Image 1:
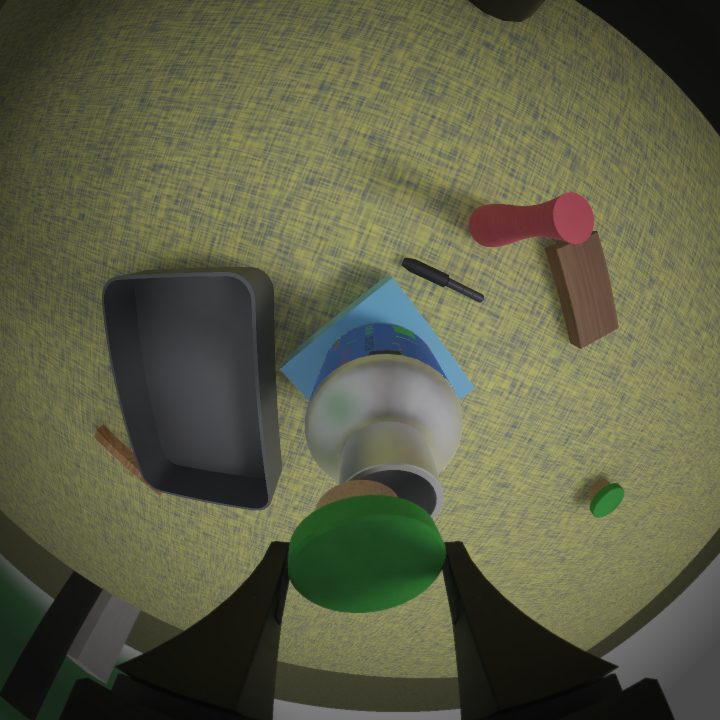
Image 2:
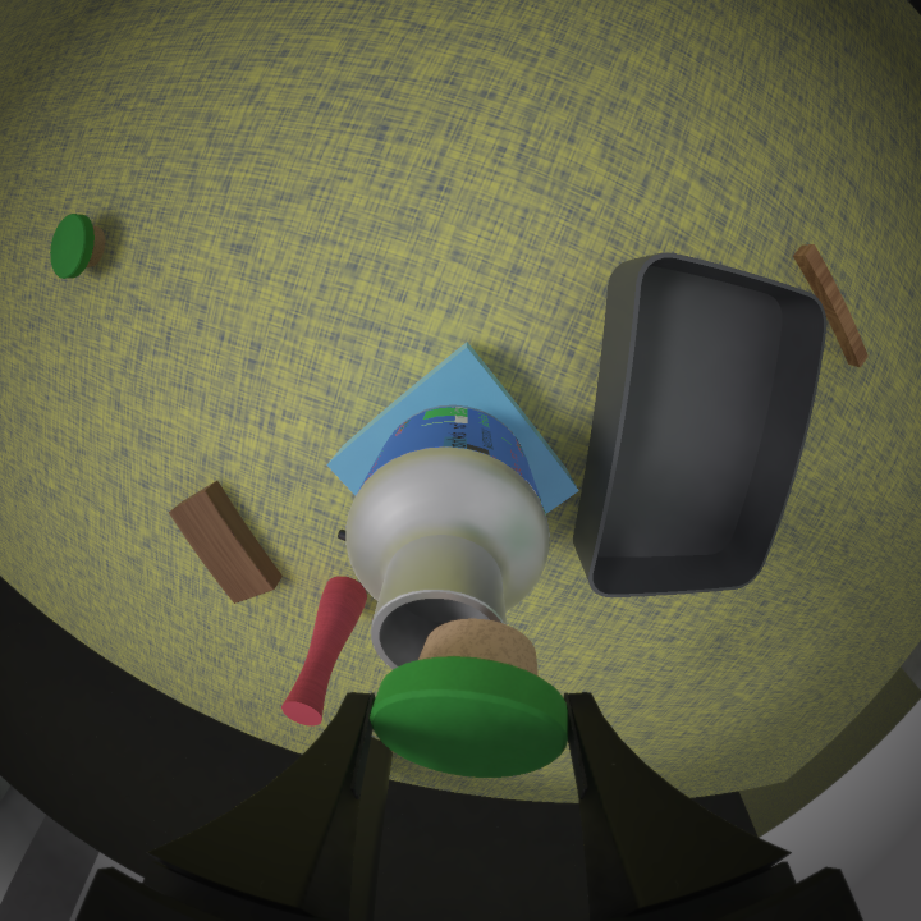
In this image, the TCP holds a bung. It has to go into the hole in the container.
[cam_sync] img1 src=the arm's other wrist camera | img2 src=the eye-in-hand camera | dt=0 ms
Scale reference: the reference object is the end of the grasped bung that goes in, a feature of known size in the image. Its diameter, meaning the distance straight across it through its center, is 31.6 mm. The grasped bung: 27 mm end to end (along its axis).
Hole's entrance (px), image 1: [390, 505]
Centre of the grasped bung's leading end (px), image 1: [358, 514]
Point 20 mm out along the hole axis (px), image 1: [394, 549]
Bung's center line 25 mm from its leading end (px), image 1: [368, 569]
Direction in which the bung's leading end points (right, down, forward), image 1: [-0.13, -0.23, 0.97]
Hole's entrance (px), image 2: [438, 643]
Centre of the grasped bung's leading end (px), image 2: [480, 655]
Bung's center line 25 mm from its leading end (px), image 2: [467, 737]
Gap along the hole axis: 0.44 cm
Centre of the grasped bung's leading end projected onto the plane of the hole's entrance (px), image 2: [479, 643]
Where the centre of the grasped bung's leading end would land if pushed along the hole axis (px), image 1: [358, 505]

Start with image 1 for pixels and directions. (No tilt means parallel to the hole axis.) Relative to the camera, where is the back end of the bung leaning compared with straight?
Toward the camera

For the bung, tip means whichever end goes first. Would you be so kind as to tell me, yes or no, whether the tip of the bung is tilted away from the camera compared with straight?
Yes

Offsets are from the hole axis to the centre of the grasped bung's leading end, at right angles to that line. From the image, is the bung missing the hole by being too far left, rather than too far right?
Yes

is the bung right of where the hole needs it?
no

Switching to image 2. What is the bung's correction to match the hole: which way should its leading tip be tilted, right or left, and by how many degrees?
Left, 7 degrees

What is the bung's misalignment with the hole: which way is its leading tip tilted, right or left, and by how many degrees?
Right, 7 degrees
